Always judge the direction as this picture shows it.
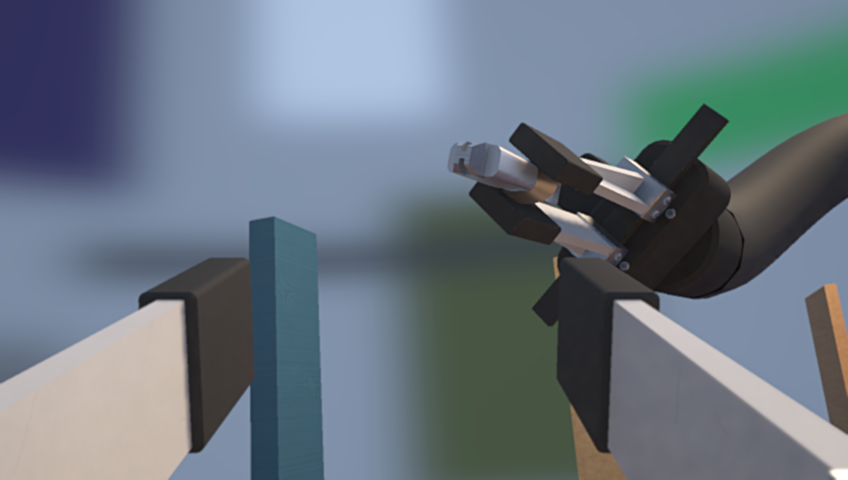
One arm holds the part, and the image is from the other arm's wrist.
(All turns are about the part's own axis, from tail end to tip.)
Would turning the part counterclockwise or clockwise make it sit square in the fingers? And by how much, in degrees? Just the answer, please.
clockwise, 32 deg
